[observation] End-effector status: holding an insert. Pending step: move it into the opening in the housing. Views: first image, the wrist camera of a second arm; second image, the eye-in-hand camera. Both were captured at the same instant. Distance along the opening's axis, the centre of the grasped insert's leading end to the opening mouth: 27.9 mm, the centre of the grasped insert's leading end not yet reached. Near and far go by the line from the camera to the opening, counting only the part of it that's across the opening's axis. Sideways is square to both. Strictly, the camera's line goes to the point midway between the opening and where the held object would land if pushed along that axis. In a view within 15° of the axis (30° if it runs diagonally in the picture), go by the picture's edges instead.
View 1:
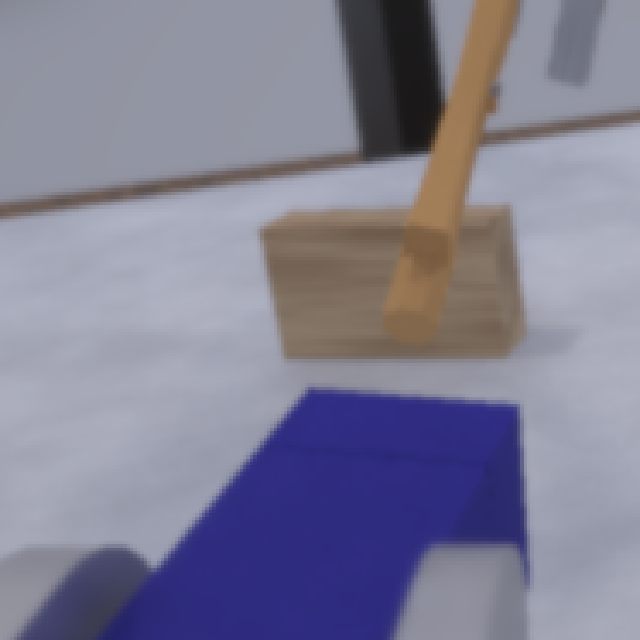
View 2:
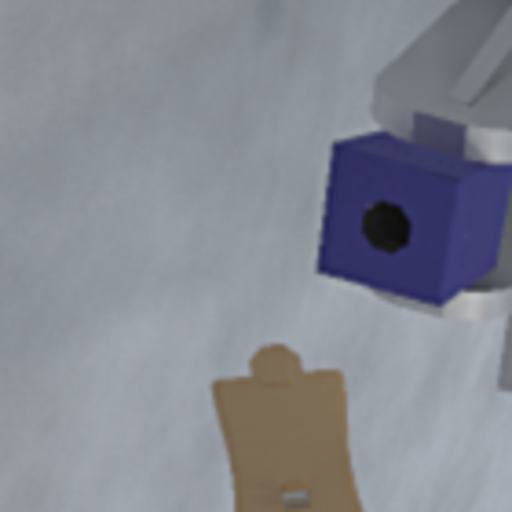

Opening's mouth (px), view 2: (386, 227)
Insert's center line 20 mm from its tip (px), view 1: (449, 179)

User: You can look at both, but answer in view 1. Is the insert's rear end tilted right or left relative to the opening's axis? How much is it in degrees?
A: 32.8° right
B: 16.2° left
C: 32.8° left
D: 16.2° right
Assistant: B

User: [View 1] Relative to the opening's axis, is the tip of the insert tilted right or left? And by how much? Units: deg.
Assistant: 16.2° right
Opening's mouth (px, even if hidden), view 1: (424, 484)

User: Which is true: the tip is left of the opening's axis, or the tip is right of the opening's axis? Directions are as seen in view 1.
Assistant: Left

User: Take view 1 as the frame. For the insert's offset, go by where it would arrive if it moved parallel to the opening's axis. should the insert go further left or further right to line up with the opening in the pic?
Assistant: further right
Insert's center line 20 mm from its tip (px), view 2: (289, 449)
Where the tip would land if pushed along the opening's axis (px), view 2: (359, 314)
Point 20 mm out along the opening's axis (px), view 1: (499, 358)

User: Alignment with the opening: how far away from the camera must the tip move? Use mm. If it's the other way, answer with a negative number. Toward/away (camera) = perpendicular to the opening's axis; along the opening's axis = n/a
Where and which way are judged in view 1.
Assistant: -7.6
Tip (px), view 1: (408, 327)
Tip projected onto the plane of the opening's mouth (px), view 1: (283, 490)
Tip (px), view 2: (276, 366)

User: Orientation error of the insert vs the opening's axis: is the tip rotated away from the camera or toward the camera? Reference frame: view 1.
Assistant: Away

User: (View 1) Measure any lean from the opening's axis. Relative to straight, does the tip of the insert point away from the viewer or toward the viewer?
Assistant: away
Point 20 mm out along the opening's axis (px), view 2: (331, 253)
